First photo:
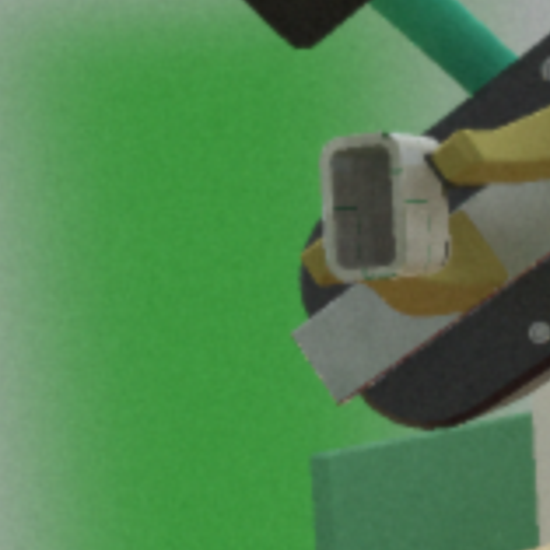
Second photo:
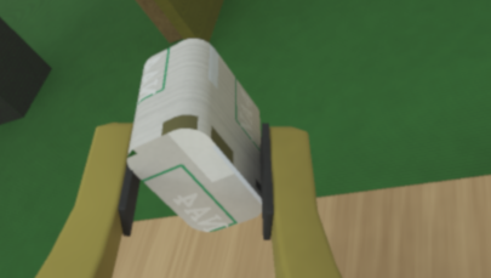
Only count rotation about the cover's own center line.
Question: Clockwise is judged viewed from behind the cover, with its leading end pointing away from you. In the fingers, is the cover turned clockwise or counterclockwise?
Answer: Counterclockwise
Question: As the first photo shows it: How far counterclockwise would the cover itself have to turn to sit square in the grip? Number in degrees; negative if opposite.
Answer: 31.5
